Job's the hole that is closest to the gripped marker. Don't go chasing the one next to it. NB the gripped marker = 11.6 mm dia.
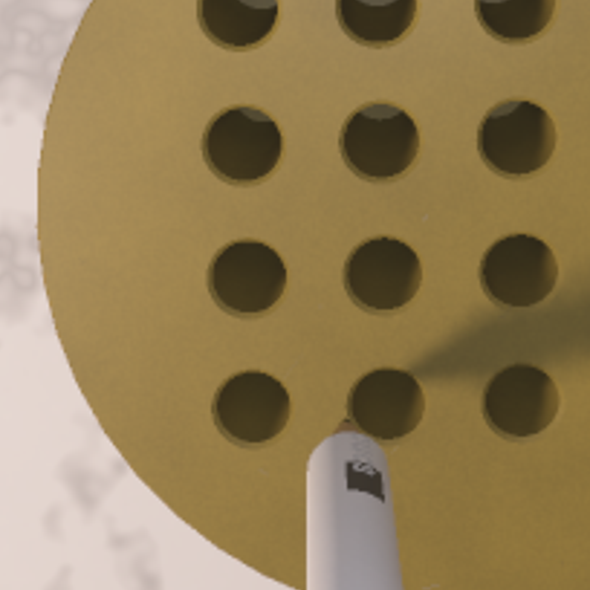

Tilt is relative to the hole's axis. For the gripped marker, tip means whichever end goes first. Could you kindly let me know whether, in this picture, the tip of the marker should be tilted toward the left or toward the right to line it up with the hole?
The tip should be tilted toward the right.

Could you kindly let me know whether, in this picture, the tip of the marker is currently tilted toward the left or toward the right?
The tip is tilted toward the left.

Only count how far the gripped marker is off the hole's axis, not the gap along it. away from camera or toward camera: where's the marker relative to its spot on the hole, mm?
toward camera, 2 mm

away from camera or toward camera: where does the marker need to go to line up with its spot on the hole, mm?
away from camera, 2 mm

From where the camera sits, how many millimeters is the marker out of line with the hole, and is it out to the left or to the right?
7 mm, to the left

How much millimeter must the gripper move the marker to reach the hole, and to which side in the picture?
7 mm to the right
